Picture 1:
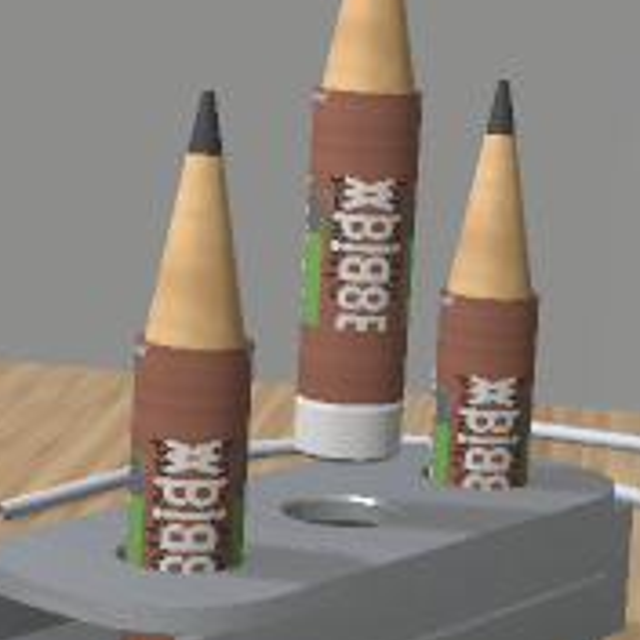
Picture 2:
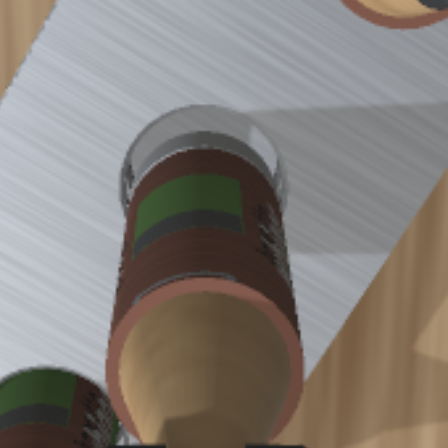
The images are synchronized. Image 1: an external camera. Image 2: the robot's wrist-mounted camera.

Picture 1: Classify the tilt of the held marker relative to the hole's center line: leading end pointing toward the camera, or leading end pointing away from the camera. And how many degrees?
0°
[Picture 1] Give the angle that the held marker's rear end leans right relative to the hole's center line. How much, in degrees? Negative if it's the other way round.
0
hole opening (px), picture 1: (342, 511)
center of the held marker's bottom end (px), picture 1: (346, 452)
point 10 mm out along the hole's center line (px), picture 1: (346, 449)
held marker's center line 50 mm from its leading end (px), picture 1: (365, 143)
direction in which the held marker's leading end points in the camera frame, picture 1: [-0.07, 0.99, 0.11]
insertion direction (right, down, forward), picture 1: [-0.07, 0.99, 0.11]
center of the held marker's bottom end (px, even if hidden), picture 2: (204, 203)
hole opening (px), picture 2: (203, 188)
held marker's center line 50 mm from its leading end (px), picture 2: (205, 341)
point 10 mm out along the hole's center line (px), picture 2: (204, 209)
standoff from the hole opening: 9.4 mm
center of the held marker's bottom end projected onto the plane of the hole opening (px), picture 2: (204, 183)
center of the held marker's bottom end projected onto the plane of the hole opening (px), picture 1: (343, 510)
